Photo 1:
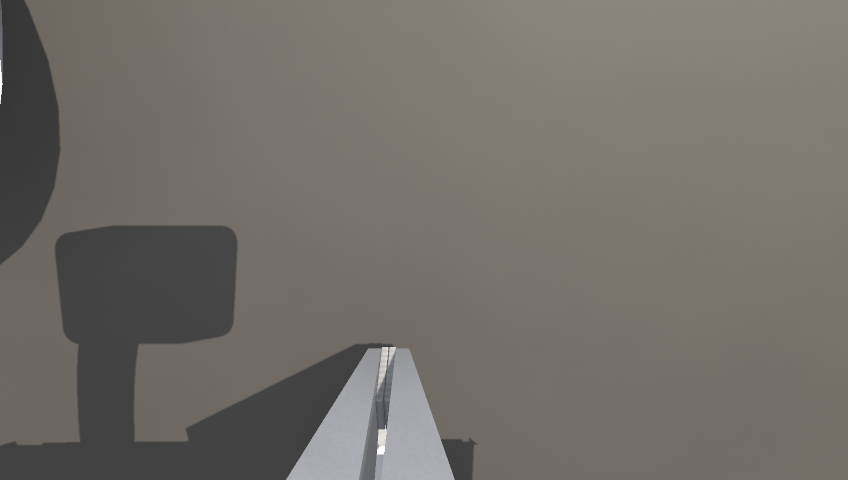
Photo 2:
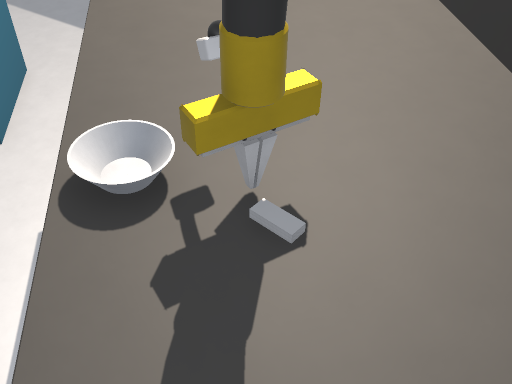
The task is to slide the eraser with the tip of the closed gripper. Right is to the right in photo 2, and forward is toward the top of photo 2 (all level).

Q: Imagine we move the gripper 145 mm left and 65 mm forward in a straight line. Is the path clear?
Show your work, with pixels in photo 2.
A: Path of the gripper's tip: (252, 185) to (131, 148)
Height above the table: 8 mm to 8 mm
After 80 mm, a finger hits the bowl at (174, 145).
Answer: No.
